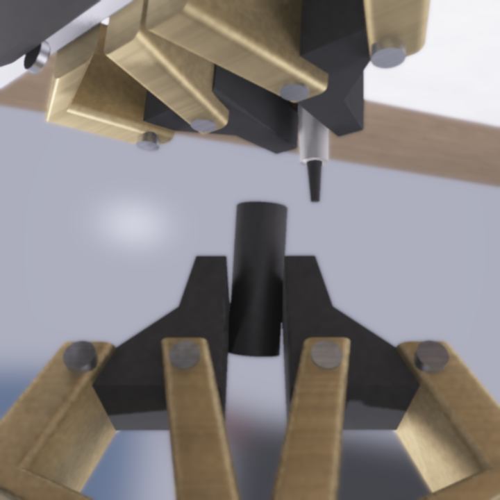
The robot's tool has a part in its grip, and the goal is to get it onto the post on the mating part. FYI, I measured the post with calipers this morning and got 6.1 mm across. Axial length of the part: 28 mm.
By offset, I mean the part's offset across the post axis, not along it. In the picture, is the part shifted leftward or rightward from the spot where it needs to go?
It's shifted leftward.

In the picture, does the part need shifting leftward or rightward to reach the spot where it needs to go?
It needs shifting rightward.

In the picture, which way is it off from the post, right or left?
left

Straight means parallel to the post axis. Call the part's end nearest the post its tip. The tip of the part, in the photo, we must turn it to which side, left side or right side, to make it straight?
left

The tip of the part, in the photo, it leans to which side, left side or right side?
right

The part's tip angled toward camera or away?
toward
